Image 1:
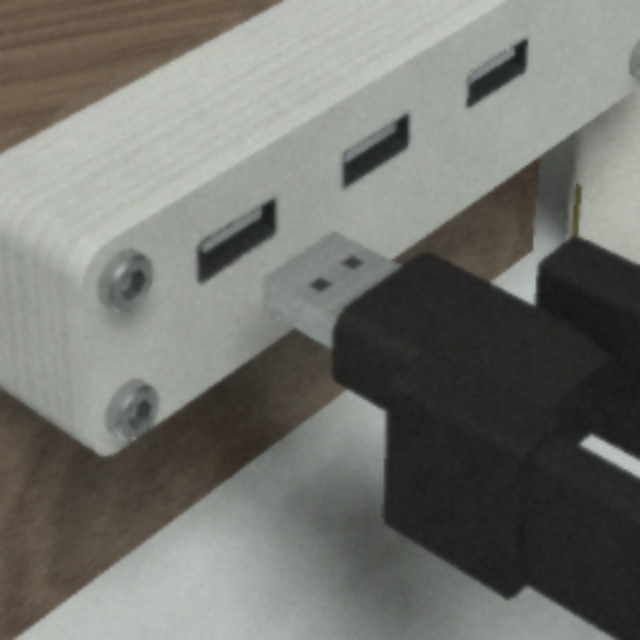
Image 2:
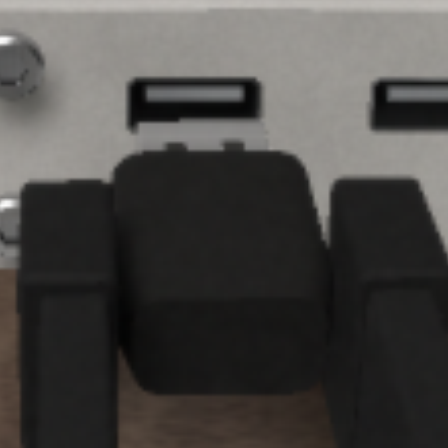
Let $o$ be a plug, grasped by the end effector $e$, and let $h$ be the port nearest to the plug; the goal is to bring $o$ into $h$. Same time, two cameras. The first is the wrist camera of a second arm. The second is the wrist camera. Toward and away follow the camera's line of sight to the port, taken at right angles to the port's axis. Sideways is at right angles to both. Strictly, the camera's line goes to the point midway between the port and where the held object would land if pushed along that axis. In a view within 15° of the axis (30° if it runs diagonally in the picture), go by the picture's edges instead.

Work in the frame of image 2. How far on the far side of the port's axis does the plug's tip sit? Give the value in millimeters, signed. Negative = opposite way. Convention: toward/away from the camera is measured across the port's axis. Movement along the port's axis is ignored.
0

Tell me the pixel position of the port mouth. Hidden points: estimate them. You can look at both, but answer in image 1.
(238, 238)

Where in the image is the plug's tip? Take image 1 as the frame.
(297, 269)

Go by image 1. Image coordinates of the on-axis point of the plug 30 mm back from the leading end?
(518, 389)

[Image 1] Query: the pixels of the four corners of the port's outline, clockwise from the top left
(198, 244), (275, 196), (275, 233), (199, 282)

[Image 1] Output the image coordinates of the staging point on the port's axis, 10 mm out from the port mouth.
(303, 275)

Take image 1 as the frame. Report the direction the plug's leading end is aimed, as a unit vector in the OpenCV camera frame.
[-0.73, -0.33, 0.60]

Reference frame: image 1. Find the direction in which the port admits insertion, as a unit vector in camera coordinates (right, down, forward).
[-0.73, -0.33, 0.60]

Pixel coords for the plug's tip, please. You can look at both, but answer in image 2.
(200, 141)

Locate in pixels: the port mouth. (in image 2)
(194, 105)

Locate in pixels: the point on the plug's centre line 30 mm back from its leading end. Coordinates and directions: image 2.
(223, 302)

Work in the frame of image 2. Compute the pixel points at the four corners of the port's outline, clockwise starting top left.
(130, 82), (258, 81), (256, 129), (130, 129)

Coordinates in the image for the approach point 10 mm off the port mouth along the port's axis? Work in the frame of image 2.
(200, 149)

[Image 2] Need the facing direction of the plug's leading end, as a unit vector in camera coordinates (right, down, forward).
[0.01, -0.48, 0.88]

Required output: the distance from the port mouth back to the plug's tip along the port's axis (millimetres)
9 mm

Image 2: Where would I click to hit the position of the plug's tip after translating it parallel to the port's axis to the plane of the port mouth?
(194, 102)

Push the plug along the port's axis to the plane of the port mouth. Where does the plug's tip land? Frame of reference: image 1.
(238, 236)

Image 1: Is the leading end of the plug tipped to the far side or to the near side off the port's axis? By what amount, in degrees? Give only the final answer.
Near side, 0.1°

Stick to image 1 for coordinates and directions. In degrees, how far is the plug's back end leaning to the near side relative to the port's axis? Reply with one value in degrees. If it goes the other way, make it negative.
-0.1
